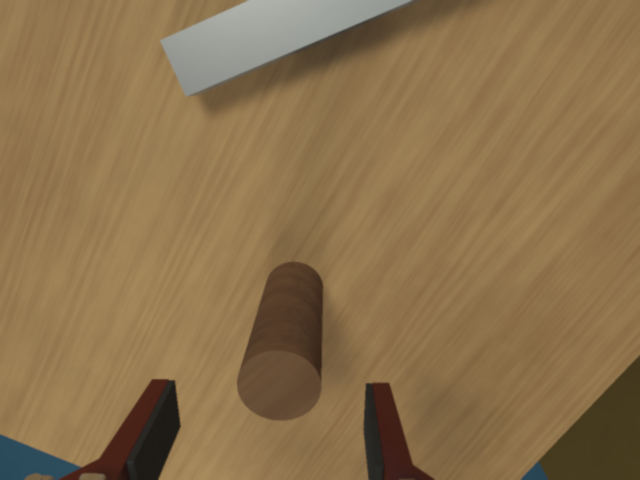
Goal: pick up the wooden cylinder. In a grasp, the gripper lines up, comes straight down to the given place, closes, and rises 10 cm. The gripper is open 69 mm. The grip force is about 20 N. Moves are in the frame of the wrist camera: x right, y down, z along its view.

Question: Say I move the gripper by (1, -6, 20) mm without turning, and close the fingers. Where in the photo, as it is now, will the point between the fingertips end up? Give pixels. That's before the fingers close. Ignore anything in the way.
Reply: (279, 372)

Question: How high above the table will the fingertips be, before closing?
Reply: 81 mm

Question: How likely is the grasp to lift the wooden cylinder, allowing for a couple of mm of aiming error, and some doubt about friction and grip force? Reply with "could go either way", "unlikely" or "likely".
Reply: likely
